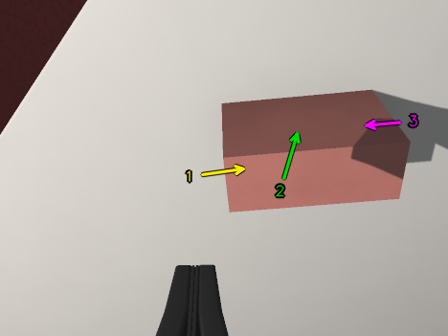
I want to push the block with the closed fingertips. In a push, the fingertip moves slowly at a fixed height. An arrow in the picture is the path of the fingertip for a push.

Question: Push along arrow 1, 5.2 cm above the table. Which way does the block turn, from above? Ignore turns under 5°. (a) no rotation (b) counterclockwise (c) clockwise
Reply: a
